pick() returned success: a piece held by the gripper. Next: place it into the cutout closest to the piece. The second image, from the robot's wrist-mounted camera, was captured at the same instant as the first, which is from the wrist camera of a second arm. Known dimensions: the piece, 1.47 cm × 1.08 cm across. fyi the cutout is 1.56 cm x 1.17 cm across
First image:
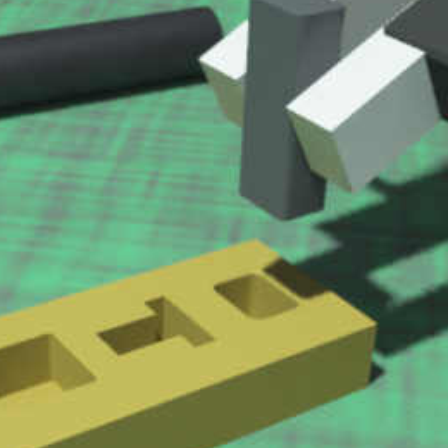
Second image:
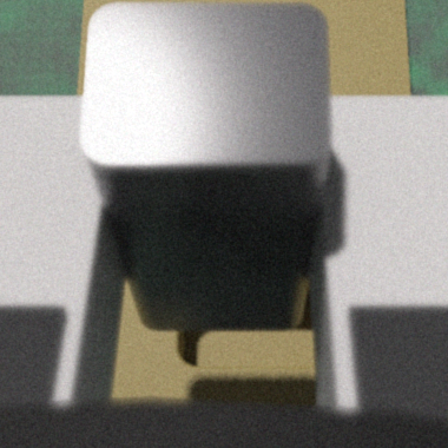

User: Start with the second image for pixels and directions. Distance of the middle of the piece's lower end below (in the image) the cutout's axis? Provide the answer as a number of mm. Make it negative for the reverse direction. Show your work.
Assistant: Tip at [221, 272], cutout at [250, 312]
Gap along the axis ≈ 21.7 mm
Pushed straight in, it lands at [225, 332]
Its miss has a component of 19.6 px down in the image
Scale that way ≈ 9.04 px/mm
Offset = 19.6 / 9.04 = 2.2 mm
Answer: 2.2
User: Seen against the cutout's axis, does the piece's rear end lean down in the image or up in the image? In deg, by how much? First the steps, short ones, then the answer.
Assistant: Tip at [221, 272]
30 mm back along its center line: [211, 134]
If it were straight, that would be at [211, 137]
The difference has a component of 2.8 px up in the image
At about 13.77 px/mm, that's 2.8 / 13.77 = 0.2 mm
Its rear end leans asin(0.2 / 30) = 0° that way
Answer: 0°
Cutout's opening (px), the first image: [256, 295]
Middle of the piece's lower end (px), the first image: [281, 200]
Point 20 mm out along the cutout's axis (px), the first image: [262, 205]
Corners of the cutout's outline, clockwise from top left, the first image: [209, 285], [256, 270], [303, 305], [255, 321]
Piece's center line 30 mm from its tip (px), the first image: [293, 44]
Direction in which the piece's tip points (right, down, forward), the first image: [-0.02, 0.82, 0.58]
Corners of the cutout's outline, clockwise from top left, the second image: [180, 260], [320, 261], [323, 366], [177, 366]
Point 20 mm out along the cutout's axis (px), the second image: [250, 255]
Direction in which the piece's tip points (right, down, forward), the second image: [0.00, 0.42, 0.91]
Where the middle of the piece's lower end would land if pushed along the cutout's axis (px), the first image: [272, 298]
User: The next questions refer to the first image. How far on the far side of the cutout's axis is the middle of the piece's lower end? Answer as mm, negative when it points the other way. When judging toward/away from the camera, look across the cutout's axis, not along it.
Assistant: -0.7
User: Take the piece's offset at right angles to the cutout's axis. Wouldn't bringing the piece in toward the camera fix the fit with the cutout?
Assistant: No
